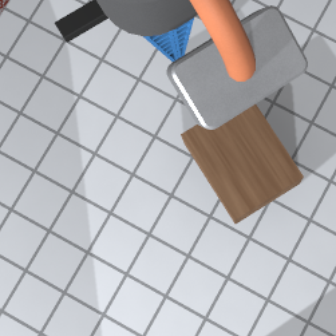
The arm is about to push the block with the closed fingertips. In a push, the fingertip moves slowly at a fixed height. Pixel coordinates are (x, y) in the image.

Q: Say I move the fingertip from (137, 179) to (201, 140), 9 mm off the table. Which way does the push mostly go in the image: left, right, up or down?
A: right

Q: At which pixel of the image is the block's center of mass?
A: (241, 159)

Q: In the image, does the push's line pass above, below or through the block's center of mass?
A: Above it

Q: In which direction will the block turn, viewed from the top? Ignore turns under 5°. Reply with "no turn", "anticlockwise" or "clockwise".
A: clockwise
